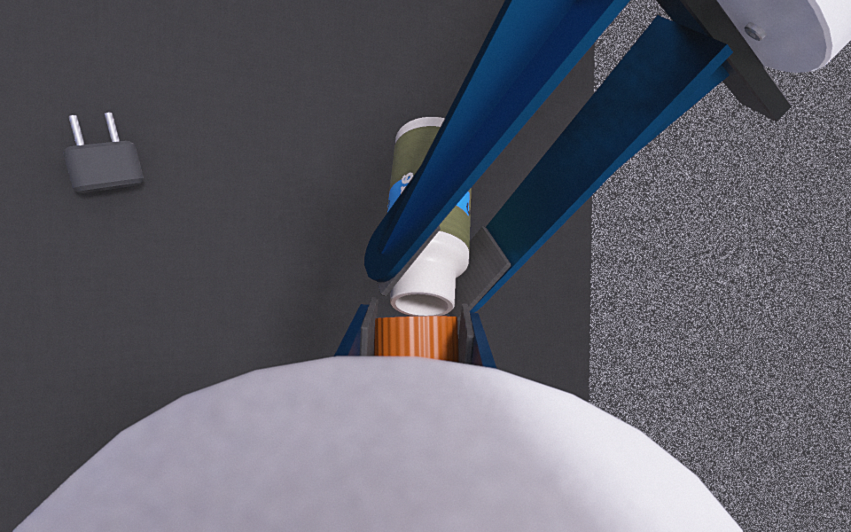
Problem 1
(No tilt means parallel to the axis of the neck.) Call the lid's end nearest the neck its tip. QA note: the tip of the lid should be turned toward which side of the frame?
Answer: Right
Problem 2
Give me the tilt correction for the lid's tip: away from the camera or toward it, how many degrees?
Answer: Away from the camera, 20°
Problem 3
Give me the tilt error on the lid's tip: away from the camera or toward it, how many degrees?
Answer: Toward the camera, 20°
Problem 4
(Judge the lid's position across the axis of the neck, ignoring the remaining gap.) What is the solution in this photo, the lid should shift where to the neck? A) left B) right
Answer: B
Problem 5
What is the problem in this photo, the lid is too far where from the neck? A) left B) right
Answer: A
